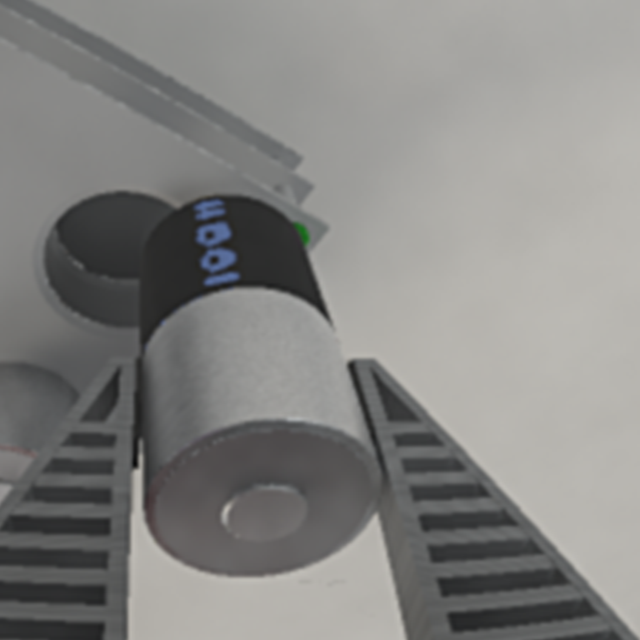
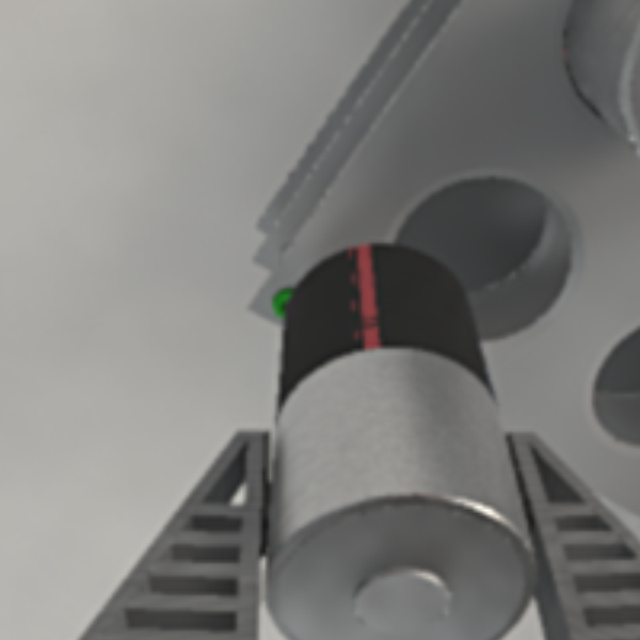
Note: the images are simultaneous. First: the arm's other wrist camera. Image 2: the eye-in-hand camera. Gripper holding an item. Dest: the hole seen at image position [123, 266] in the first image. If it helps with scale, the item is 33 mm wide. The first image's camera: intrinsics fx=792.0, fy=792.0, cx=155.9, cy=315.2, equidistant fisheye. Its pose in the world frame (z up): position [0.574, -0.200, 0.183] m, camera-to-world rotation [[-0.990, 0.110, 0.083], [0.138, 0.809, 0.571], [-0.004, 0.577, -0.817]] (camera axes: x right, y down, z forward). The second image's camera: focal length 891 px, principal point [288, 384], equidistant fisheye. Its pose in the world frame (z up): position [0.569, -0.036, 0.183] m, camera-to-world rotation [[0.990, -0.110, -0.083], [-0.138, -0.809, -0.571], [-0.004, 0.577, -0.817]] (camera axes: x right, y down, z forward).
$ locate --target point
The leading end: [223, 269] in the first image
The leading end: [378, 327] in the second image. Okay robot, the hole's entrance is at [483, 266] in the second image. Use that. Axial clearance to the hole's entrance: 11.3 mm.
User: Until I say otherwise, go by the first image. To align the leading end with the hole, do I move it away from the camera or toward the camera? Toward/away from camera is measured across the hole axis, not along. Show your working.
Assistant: The first image: leading end at [223, 269], hole at [123, 266]
The second image: leading end at [378, 327], hole at [483, 266]
Let g be the gap along the axis, d the offset away from the first image's camera, and s the offset to the right in the first image
s ≈ 20.3 mm
In the first image it looks -1.0 mm out along the axis: 0.53 g + 0.84 d - 0.1 s = -1.0
In the second image it looks 3.2 mm out along the axis: 0.5 g - 0.79 d - 0.35 s = 3.2
Solving: g = 11.3 mm, d = -5.9 mm
So: away

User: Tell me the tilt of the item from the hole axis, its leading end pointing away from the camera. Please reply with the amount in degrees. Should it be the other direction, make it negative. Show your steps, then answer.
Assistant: Leading end at [223, 269]
50 mm back along its center line: [255, 451]
If it were straight, that would be at [245, 452]
The difference has a component of 0.2 px away from the camera
At about 4.85 px/mm, that's 0.2 / 4.85 = 0.0 mm
Its back end leans asin(0.0 / 50) = 0° that way
So: 0

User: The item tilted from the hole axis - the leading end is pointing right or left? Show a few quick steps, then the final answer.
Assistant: Leading end at [223, 269]
50 mm back along its center line: [255, 451]
If it were straight, that would be at [245, 452]
The difference has a component of 10.0 px right
At about 6.85 px/mm, that's 10.0 / 6.85 = 1.5 mm
Its back end leans asin(1.5 / 50) = 2° that way, so its leading end points left
So: left
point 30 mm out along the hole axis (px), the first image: [117, 354]
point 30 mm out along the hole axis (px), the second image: [518, 357]
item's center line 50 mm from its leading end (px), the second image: [396, 532]
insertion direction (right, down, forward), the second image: [0.00, -0.58, 0.82]
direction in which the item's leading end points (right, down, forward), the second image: [0.03, -0.58, 0.82]
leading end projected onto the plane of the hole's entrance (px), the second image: [373, 295]
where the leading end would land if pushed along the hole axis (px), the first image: [220, 240]
